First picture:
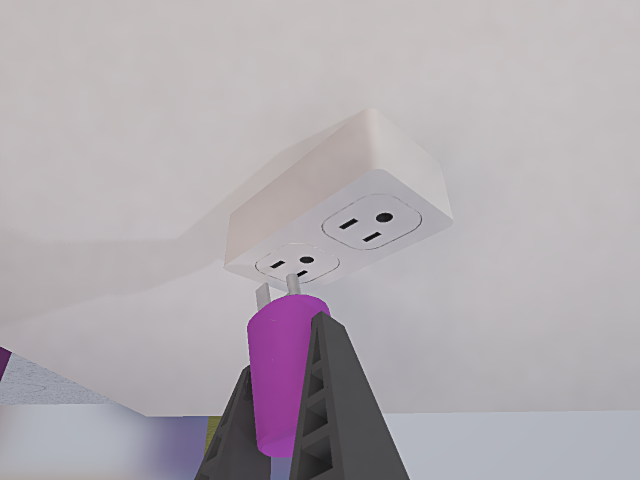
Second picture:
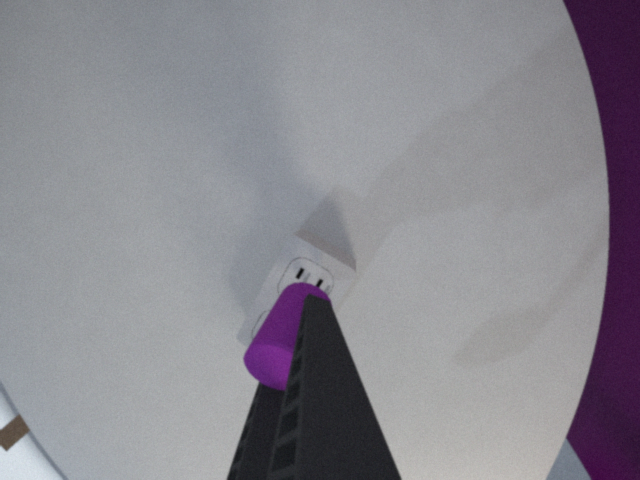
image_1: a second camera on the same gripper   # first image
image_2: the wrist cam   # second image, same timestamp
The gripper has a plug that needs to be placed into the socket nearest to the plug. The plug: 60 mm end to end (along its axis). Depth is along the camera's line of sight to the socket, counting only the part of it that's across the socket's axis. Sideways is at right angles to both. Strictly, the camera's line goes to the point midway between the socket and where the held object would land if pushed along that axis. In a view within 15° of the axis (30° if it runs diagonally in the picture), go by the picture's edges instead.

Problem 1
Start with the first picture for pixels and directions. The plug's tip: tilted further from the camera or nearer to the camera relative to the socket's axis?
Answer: further

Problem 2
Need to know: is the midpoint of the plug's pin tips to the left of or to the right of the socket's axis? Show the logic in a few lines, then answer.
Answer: Tip at (282, 284), socket at (297, 265)
Gap along the axis ≈ 8.5 mm
Pushed straight in, it lands at (282, 265)
Its miss has a component of 14.6 px to the left
Scale that way ≈ 2.41 px/mm
Offset = 14.6 / 2.41 = 6.1 mm
Final answer: left

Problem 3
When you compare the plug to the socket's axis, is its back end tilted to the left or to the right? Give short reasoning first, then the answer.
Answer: Tip at (282, 284)
30 mm back along its center line: (293, 350)
If it were straight, that would be at (279, 358)
The difference has a component of 14.0 px to the right
At about 2.79 px/mm, that's 14.0 / 2.79 = 5.0 mm
Its back end leans asin(5.0 / 30) = 10° that way, so its tip points to the left
Final answer: right

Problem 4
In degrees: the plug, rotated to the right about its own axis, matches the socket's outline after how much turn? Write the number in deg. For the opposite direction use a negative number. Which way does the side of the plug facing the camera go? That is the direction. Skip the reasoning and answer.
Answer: -3
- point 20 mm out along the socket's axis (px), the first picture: (296, 310)
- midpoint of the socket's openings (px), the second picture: (305, 285)
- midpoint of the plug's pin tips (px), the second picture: (312, 288)
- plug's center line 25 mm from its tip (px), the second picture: (299, 316)
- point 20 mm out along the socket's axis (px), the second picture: (298, 299)
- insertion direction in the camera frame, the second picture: [0.12, -0.22, 0.97]
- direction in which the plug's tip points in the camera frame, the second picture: [0.24, -0.44, 0.86]
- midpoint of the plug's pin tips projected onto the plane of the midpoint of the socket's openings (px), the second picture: (314, 283)

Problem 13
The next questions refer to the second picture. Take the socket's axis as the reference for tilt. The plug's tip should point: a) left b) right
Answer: a
